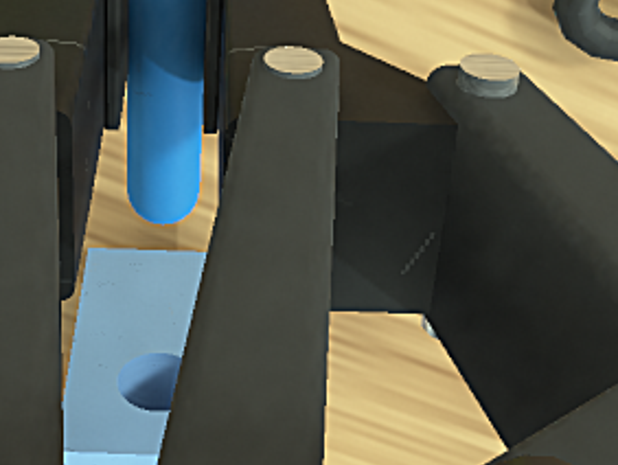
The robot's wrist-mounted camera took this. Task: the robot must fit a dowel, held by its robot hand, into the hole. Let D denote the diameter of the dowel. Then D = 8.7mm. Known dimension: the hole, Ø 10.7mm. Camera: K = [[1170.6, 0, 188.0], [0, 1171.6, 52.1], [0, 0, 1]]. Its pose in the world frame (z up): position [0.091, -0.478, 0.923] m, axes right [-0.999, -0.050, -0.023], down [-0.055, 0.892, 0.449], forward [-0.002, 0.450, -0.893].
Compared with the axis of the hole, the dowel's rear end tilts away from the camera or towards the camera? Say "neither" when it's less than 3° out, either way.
neither

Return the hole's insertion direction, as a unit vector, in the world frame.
[-0.02, 1.00, 0.00]

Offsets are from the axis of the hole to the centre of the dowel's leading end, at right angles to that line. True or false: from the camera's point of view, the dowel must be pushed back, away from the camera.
False

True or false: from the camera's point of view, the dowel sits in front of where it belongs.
False

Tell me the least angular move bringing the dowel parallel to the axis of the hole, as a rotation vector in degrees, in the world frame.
[0, 0, 0]

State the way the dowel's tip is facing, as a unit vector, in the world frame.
[-0.02, 1.00, 0.00]

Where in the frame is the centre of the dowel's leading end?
[162, 217]

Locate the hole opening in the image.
[158, 381]

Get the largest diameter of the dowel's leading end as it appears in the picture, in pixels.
33 px

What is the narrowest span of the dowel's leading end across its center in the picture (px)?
19 px

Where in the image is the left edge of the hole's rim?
[117, 380]

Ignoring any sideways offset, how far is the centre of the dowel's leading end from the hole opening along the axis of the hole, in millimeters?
24 mm

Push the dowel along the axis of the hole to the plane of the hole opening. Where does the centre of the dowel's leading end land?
[159, 370]

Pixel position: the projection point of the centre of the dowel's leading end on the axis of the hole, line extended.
[162, 227]
